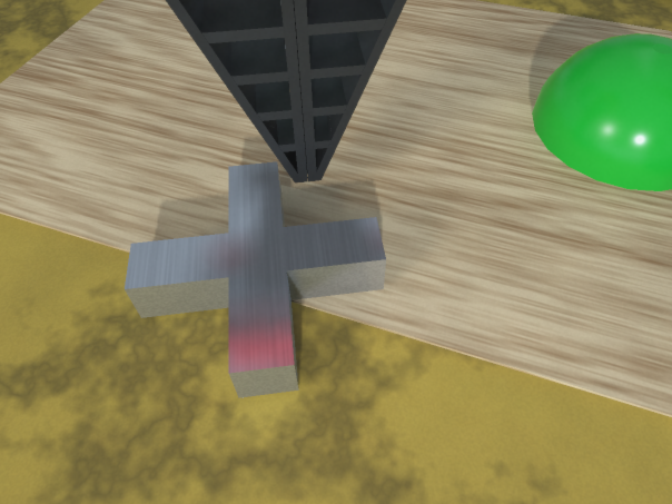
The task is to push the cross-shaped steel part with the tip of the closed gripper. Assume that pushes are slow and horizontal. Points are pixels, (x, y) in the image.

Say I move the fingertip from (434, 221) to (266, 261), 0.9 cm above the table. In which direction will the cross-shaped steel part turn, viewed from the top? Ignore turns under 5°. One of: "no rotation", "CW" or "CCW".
no rotation
